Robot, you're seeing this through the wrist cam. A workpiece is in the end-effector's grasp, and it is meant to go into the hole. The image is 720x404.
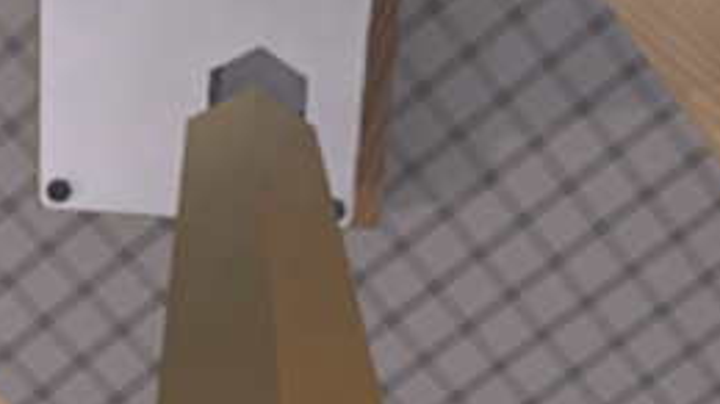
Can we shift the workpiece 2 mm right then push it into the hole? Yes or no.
No. That move goes the wrong way. Swing the workpiece's back end 4° left and 8° up in the image, pivoting on its tip. Shift the workpiece 2 mm left. Then slide it straight in.
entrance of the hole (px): [257, 103]
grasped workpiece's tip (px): [249, 157]
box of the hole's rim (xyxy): [206, 48, 308, 156]
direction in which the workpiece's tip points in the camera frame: [-0.08, -0.43, 0.90]
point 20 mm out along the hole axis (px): [253, 114]
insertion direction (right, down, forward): [-0.01, -0.30, 0.95]
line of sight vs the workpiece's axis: 18°
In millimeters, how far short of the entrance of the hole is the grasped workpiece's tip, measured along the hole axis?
Unclear when looking along the axis: probably 72 to 105 mm. A side view would settle it.
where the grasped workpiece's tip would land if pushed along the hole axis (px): [264, 102]
